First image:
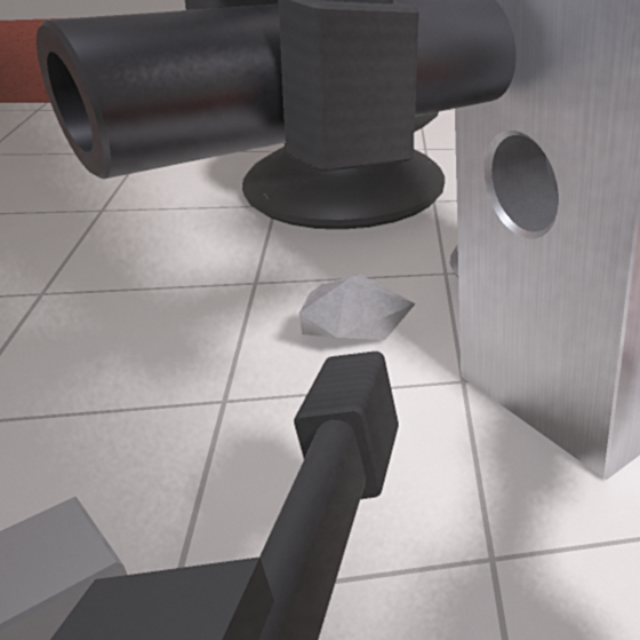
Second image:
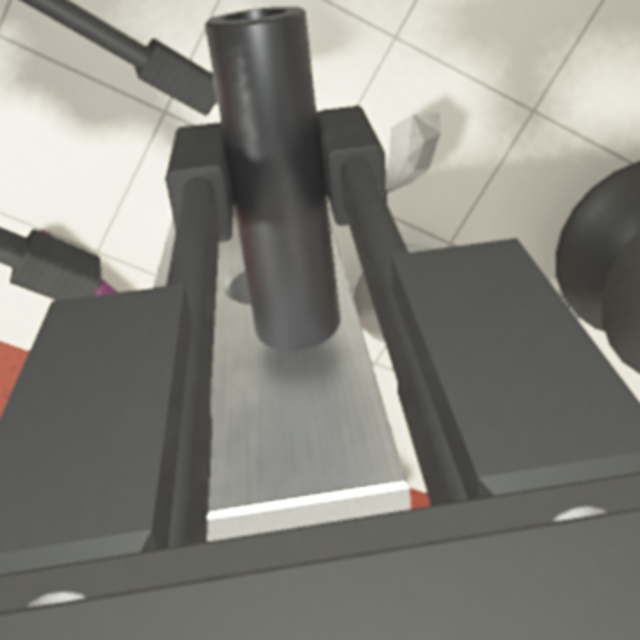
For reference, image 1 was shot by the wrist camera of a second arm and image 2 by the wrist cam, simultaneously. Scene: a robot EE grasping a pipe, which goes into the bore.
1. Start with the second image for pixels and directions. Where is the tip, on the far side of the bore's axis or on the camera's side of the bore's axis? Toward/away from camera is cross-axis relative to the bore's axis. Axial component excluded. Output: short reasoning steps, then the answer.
The second image: tip at [297, 321], bore at [265, 280]
The first image: tip at [480, 47], bore at [519, 185]
Let g be the gap along the axis, d the offset away from the second image's camera, and s the offset to the right in the second image
s ≈ 6.3 mm
In the second image it looks -9.6 mm out along the axis: 0.86 g + 0.52 d - 0.01 s = -9.6
In the first image it looks -25.8 mm across the axis (down is positive): 0.88 d - 0.47 s = -25.8
Solving: g = 4.6 mm, d = -26.0 mm
=> camera's side

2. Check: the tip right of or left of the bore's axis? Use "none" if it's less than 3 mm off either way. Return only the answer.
right

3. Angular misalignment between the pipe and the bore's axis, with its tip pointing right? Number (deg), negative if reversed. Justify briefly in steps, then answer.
Tip at [297, 321]
50 mm back along its center line: [267, 102]
If it were straight, that would be at [270, 101]
The difference has a component of 4.0 px left
At about 5.16 px/mm, that's 4.0 / 5.16 = 0.8 mm
Its rear end leans asin(0.8 / 50) = 1° that way, so its tip points right
=> 1

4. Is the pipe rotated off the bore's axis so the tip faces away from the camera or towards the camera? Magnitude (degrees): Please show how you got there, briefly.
If it were straight, the pipe would be seen about 55° from end-on
It's seen about 54° from end-on
Its rear end leans 55 - 54 = 1° towards the camera, so its tip points away from the camera
=> 1° away
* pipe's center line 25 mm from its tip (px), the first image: [362, 63]
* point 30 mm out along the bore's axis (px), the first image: [394, 226]
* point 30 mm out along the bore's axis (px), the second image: [251, 173]
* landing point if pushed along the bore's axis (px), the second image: [299, 338]
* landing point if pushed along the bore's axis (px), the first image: [498, 45]
